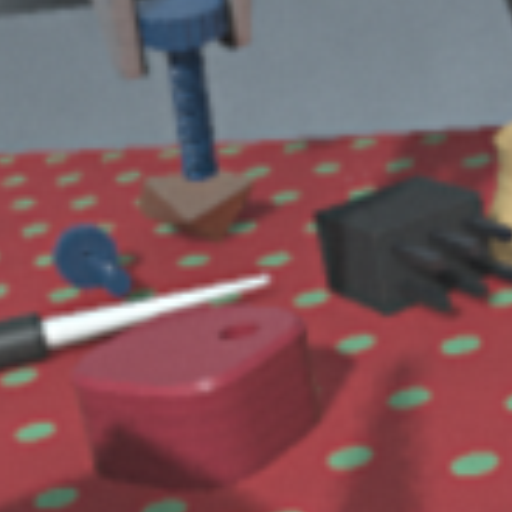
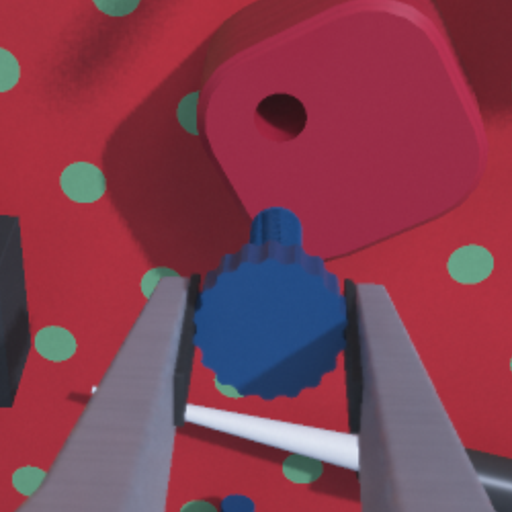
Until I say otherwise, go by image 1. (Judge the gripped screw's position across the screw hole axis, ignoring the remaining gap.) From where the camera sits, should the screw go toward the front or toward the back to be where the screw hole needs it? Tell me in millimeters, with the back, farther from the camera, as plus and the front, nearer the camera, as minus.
-2 mm
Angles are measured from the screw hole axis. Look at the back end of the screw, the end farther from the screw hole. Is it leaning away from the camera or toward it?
Toward it
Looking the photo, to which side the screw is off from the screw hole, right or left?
Left
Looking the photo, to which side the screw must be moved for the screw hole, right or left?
Right
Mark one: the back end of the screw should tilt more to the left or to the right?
left
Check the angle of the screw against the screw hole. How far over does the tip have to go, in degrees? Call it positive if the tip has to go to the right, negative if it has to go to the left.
+4.1°
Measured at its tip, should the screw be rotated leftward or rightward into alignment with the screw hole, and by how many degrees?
Rightward, 4.1°
